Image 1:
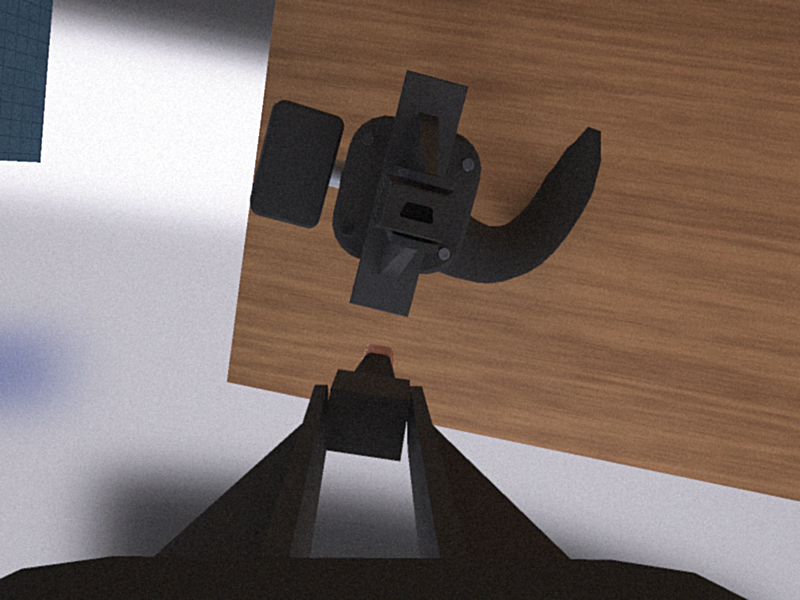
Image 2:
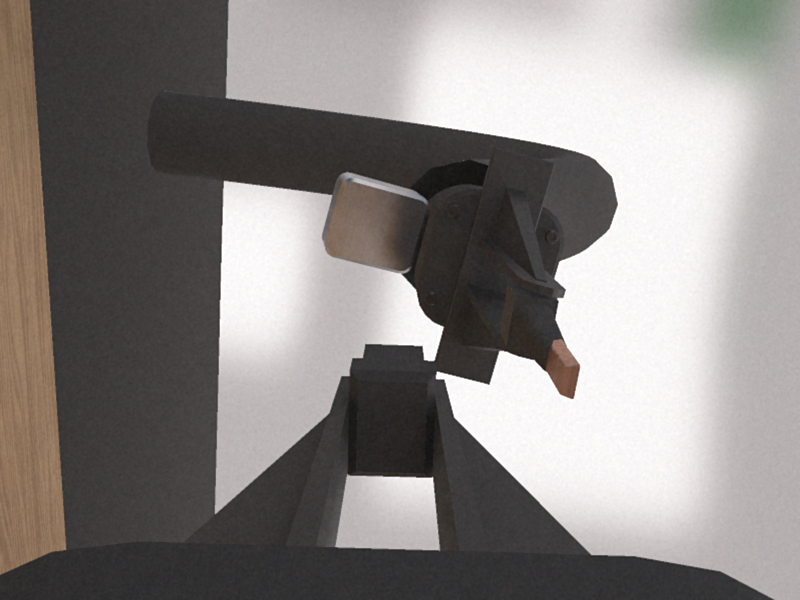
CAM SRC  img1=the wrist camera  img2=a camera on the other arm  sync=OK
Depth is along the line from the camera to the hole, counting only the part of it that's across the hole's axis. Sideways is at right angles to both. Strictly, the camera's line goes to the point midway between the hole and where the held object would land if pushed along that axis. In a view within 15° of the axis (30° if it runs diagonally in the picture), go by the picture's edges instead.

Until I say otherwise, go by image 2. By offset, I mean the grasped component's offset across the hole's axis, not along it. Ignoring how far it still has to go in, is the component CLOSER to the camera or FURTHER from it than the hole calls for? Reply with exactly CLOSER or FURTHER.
FURTHER

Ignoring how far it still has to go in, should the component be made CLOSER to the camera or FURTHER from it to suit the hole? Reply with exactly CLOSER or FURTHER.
CLOSER

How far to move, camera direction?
12.4 mm toward the camera.

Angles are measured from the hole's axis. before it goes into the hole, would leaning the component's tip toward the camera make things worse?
no

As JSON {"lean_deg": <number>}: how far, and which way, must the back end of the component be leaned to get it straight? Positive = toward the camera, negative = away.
{"lean_deg": -3}

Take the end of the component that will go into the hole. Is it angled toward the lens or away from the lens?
Away from the lens

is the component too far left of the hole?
no

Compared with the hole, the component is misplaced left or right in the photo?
Right

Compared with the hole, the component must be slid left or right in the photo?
Left
